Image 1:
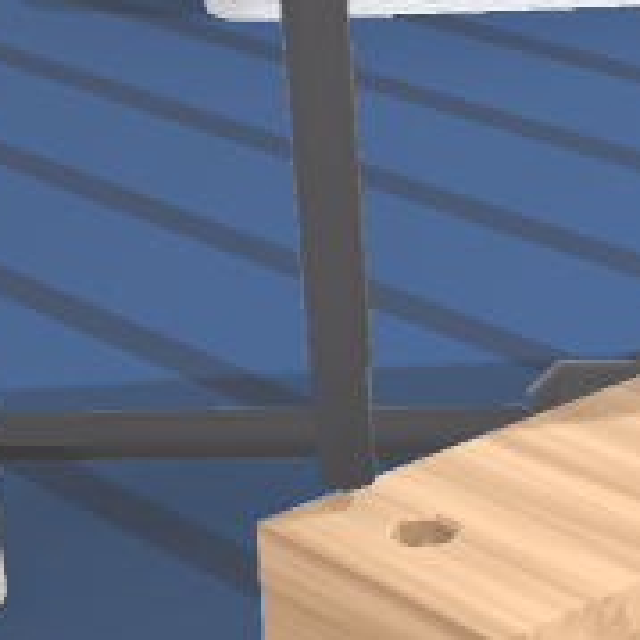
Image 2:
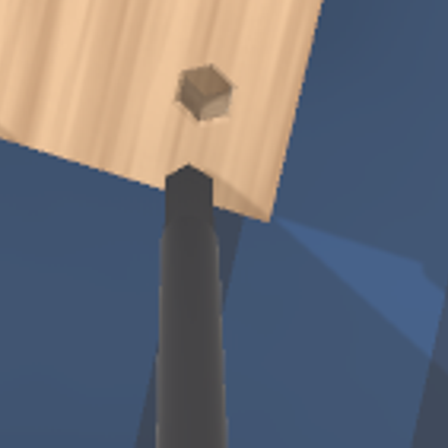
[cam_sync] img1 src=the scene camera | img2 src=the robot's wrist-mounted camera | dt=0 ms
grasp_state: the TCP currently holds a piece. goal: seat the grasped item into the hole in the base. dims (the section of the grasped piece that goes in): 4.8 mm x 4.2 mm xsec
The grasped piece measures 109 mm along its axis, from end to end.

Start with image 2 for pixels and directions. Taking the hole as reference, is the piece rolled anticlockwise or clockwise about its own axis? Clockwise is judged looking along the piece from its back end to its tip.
anticlockwise
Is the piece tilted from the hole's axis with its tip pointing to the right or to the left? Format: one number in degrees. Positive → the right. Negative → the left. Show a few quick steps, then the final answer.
Tip at [188, 189]
30 mm back along its center line: [191, 383]
If it were straight, that would be at [153, 395]
The difference has a component of 35.2 px to the right
At about 14.17 px/mm, that's 35.2 / 14.17 = 2.5 mm
Its back end leans asin(2.5 / 30) = 5° that way, so its tip points to the left
=> -5
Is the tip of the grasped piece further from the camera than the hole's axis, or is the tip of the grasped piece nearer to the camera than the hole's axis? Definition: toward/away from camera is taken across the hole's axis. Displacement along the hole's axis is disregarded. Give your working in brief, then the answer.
Image 2: tip at [188, 189], hole at [205, 96]
Image 1: tip at [348, 478], hole at [422, 529]
Let g be the gap along the axis, d the offset away from image 2's camera, and s the offset to the right in image 2
s ≈ -0.1 mm
In image 2 it looks 7.9 mm out along the axis: 0.41 g + 0.91 d = 7.9
In image 1 it looks 3.9 mm out along the axis: 0.9 g + 0.31 d - 0.3 s = 3.9
Solving: g = 1.6 mm, d = 8.0 mm
=> further
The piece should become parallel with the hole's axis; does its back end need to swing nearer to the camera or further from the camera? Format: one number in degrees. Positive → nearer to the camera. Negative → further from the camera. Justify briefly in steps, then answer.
If it were straight, the piece would be seen about 27° from end-on
It's seen about 25° from end-on
Its back end leans 27 - 25 = 2° nearer to the camera, so its tip points further from the camera
=> -2
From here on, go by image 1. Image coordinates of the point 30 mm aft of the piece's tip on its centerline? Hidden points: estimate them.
[321, 108]
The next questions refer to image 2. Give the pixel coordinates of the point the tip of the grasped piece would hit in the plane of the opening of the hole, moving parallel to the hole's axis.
[190, 180]
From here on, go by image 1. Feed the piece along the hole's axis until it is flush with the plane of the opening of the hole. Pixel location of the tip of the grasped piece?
[348, 498]
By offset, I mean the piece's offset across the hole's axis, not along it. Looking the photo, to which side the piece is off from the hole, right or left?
Left
